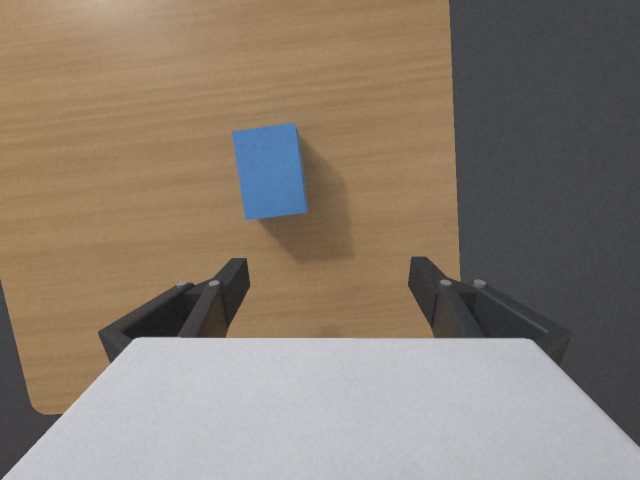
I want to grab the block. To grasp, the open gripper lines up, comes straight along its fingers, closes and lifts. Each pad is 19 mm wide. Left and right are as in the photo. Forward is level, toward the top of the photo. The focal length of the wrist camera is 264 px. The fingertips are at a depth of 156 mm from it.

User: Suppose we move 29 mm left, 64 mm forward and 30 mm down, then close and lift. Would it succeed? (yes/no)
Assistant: yes

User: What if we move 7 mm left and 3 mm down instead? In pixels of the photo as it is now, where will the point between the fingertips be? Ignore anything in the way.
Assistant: (316, 270)

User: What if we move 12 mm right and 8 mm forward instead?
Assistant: (348, 258)
